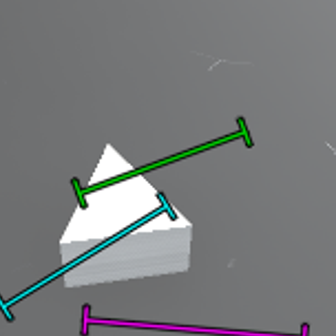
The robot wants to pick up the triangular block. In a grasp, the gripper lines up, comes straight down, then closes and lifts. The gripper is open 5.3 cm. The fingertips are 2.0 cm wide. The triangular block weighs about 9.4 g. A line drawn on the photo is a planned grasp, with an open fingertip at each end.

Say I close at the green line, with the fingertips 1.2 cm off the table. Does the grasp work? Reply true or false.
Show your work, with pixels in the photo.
Open fingertips: [79, 193] and [244, 132]
Way in: a finger hits the triangular block at [86, 201].
Answer: false
